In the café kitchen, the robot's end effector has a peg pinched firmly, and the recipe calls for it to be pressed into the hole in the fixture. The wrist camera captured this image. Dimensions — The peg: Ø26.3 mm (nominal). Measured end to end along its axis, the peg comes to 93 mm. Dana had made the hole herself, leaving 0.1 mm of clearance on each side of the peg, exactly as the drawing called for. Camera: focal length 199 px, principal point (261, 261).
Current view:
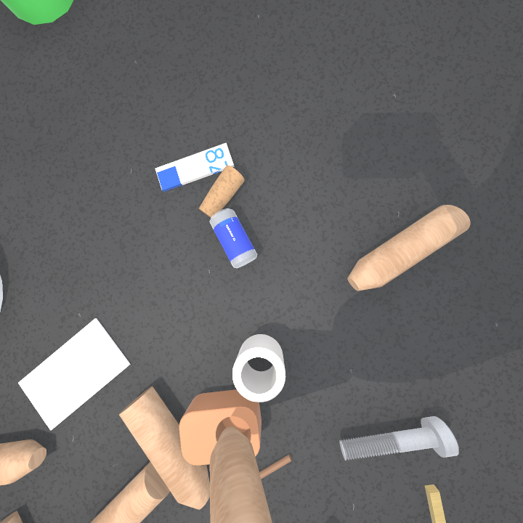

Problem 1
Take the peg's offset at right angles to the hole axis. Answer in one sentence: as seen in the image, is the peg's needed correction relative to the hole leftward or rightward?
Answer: Its needed correction is rightward.
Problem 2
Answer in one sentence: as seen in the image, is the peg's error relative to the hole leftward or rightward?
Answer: Its error is leftward.
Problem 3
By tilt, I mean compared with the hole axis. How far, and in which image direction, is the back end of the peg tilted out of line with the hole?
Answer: 17.0° to the right
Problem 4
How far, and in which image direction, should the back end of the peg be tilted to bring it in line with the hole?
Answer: 17.0° to the left
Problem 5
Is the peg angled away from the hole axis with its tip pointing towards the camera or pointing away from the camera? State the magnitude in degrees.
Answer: 4.9 degrees away
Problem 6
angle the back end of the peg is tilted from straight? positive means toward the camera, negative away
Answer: +4.9°
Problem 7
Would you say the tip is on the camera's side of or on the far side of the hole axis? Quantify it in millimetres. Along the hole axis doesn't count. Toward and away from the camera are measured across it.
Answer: 7.7 mm to the camera's side
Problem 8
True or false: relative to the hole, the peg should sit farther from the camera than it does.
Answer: True
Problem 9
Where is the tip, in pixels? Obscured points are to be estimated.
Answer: (229, 436)
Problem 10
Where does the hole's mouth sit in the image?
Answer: (233, 434)
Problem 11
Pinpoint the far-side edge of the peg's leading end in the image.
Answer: (227, 446)
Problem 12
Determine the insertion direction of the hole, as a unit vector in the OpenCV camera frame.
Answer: [0.05, 0.05, 1.00]
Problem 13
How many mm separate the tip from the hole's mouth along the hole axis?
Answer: 11.8 mm
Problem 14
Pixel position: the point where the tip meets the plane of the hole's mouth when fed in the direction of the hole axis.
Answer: (232, 423)
